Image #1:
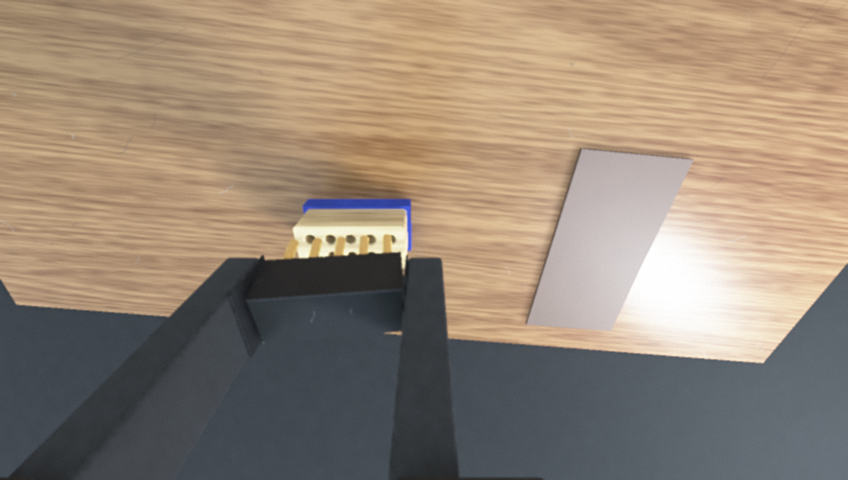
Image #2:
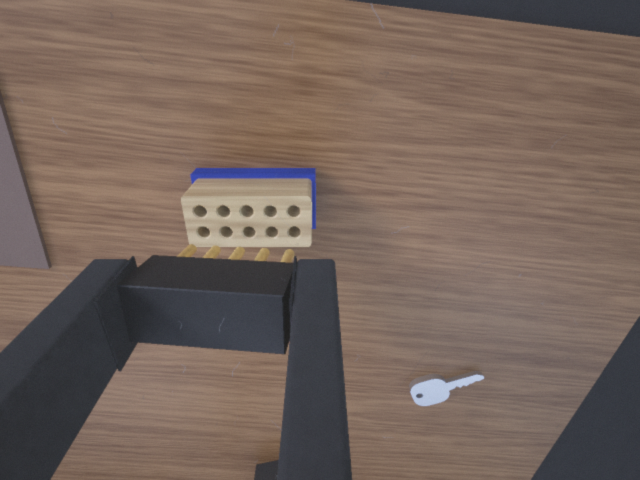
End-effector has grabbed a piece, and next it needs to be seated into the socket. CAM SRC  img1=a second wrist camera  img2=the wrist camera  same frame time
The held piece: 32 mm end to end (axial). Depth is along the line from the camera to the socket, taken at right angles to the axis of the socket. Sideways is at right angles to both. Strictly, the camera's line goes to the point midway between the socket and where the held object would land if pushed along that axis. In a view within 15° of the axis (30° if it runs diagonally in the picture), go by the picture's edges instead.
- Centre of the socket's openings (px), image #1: (351, 248)
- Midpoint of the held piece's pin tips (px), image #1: (342, 249)
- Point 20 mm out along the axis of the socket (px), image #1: (339, 276)
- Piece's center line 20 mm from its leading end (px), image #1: (336, 287)
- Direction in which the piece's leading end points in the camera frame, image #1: [-0.11, -0.56, 0.82]
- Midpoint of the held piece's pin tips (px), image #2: (241, 262)
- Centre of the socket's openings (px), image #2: (248, 222)
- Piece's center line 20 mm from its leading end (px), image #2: (219, 294)
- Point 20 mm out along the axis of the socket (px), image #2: (237, 251)
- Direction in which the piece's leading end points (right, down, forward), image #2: [0.11, -0.38, 0.92]
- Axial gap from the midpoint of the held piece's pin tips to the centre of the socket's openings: 13.8 mm
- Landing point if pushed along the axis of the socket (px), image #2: (248, 241)
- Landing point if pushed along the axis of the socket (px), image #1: (350, 231)
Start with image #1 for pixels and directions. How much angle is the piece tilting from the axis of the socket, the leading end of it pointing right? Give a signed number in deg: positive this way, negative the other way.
-8
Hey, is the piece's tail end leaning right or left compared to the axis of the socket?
Right
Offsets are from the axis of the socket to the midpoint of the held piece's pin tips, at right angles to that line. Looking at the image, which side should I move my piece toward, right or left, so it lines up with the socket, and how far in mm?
Right, 2.7 mm
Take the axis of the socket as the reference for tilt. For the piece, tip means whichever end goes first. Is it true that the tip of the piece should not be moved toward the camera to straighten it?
Yes
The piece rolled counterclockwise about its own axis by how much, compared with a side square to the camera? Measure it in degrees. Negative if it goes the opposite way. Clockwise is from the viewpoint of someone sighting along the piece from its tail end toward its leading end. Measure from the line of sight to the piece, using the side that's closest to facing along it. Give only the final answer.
15
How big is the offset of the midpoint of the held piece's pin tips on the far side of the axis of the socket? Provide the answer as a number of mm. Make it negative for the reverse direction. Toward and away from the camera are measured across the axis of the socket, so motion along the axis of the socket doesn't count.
-7.1
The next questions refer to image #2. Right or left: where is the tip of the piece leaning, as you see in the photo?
right
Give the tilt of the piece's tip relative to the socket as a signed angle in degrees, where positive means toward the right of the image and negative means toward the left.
+8°
